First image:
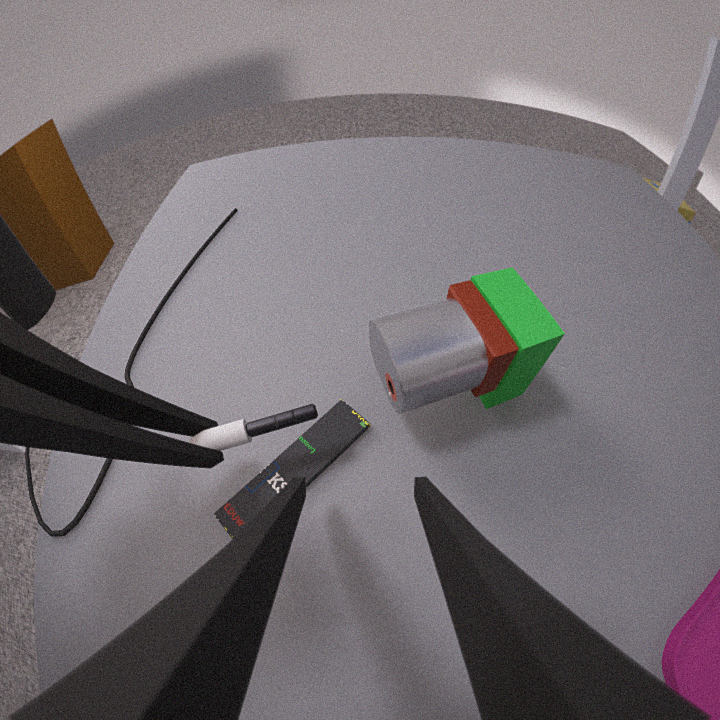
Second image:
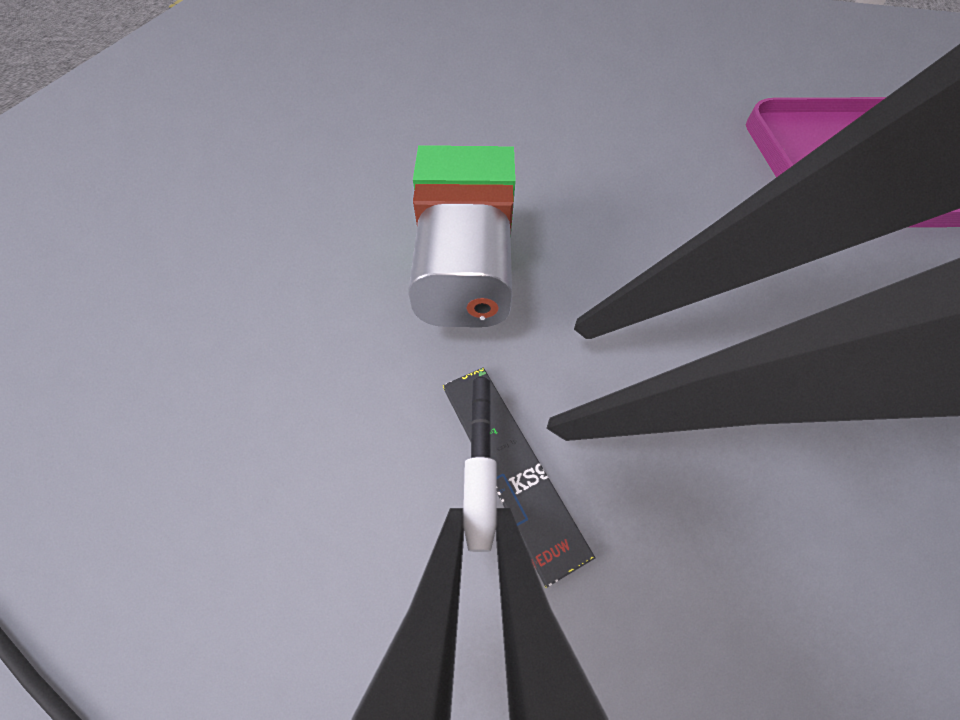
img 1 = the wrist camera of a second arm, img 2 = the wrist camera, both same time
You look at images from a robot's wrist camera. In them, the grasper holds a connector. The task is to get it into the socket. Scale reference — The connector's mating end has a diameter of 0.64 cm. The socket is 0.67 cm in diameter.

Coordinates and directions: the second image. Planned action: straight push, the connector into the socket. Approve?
Yes. It's lined up and straight, so push it straight in.
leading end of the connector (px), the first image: (316, 410)
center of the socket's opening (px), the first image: (391, 387)
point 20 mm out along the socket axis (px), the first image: (345, 401)
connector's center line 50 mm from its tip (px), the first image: (204, 442)
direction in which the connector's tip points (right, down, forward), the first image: [0.95, -0.28, 0.14]
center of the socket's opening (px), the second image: (482, 308)
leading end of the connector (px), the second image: (481, 379)
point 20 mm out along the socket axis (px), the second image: (481, 350)
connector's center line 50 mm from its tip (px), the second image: (479, 529)
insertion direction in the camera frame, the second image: [0.02, -0.86, 0.51]
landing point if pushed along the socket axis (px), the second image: (482, 308)
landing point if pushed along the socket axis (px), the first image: (391, 387)

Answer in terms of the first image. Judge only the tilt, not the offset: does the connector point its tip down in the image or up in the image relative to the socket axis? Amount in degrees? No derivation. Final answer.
0 degrees
